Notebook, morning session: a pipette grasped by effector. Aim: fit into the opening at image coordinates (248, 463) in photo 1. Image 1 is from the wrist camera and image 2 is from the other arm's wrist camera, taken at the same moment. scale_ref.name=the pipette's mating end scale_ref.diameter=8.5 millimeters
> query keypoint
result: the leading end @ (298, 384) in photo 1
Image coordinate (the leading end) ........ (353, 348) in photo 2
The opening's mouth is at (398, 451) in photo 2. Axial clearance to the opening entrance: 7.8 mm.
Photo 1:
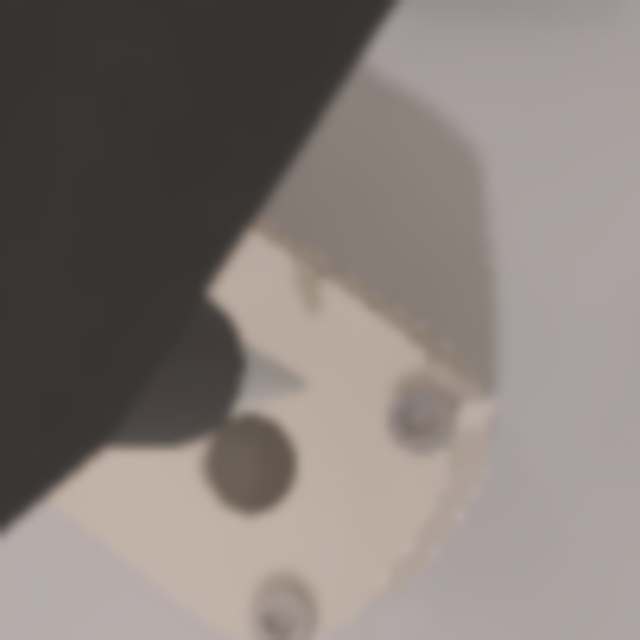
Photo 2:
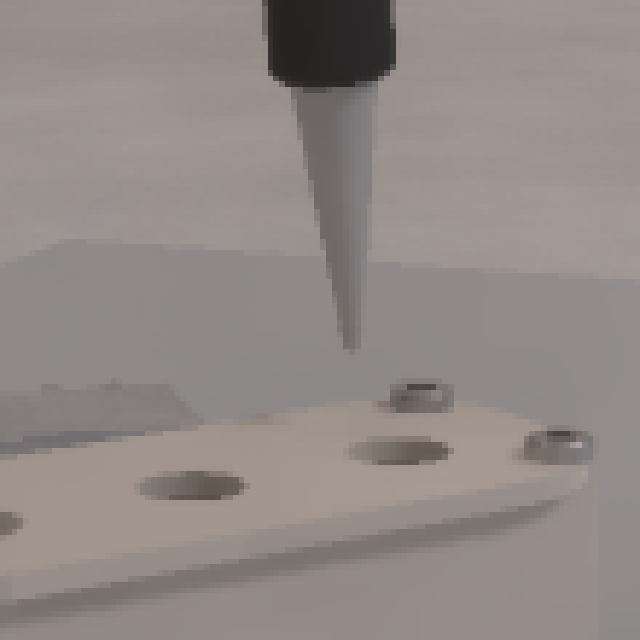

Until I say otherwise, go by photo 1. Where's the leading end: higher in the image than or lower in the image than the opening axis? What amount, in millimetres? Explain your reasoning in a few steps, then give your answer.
Leading end at (298, 384), opening at (248, 463)
Gap along the axis ≈ 7.8 mm
Pushed straight in, it lands at (319, 385)
Its miss has a component of 74.5 px up in the image
Scale that way ≈ 10.51 px/mm
Offset = 74.5 / 10.51 = 7.1 mm
=> 7.1 mm higher

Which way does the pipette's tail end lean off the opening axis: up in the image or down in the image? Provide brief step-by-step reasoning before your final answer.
Leading end at (298, 384)
20 mm back along its center line: (210, 371)
If it were straight, that would be at (229, 381)
The difference has a component of 10.7 px up in the image
At about 13.07 px/mm, that's 10.7 / 13.07 = 0.8 mm
Its tail end leans asin(0.8 / 20) = 2° that way, so its leading end points down in the image
=> up

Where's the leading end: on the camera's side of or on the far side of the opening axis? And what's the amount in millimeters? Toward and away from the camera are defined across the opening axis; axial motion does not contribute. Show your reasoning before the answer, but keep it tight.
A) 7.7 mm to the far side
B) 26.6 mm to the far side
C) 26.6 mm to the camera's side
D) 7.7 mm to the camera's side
Photo 1: leading end at (298, 384), opening at (248, 463)
Photo 2: leading end at (353, 348), opening at (398, 451)
Let g be the gap along the axis, d the offset away from photo 1's camera, and s the offset downward in photo 1
s ≈ -7.1 mm
In photo 1 it looks -5.5 mm out along the axis: 0.3 g + 0.95 d + 0.08 s = -5.5
In photo 2 it looks 10.0 mm out along the axis: 0.97 g - 0.24 d - 0.08 s = 10.0
Solving: g = 7.8 mm, d = -7.7 mm
=> D

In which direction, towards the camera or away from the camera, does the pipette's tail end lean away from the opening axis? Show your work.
Leading end at (298, 384)
20 mm back along its center line: (210, 371)
If it were straight, that would be at (229, 381)
The difference has a component of 19.0 px away from the camera
At about 12.39 px/mm, that's 19.0 / 12.39 = 1.5 mm
Its tail end leans asin(1.5 / 20) = 4° that way, so its leading end points towards the camera
=> away
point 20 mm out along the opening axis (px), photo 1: (177, 473)
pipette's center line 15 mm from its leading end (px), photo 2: (342, 197)
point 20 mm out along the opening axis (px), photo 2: (397, 242)
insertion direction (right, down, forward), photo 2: [0.01, 0.97, 0.24]
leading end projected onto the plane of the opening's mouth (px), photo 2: (354, 426)

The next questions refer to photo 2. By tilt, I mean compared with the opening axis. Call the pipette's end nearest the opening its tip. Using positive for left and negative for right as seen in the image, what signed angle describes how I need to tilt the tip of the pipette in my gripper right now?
4°

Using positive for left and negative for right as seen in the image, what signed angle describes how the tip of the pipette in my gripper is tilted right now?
-4°
